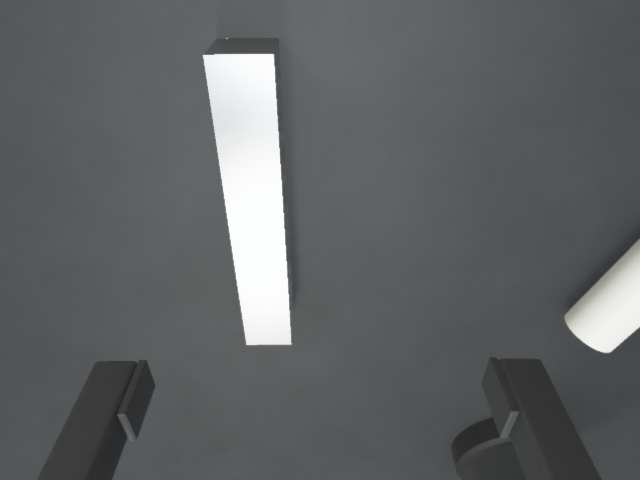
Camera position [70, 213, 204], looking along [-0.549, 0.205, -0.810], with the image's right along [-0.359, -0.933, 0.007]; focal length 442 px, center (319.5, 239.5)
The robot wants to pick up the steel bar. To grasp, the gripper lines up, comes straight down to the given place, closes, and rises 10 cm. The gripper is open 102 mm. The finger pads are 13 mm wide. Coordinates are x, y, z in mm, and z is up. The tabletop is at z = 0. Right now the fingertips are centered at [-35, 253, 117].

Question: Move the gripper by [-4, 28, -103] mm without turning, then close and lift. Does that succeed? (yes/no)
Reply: yes

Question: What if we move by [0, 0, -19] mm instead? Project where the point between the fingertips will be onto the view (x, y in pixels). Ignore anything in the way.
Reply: [318, 324]

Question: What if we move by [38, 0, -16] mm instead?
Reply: [270, 246]
